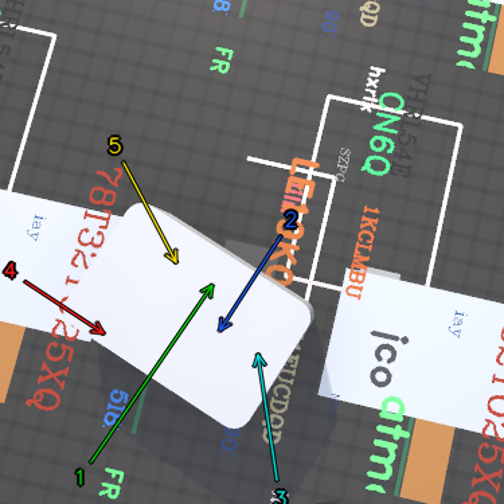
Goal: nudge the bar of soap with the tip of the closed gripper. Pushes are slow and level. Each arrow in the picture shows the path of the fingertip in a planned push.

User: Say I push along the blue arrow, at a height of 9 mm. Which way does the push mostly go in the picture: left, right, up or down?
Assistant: down

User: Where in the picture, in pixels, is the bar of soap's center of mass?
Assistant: (195, 311)

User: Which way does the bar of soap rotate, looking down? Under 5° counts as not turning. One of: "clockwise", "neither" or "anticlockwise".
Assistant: clockwise
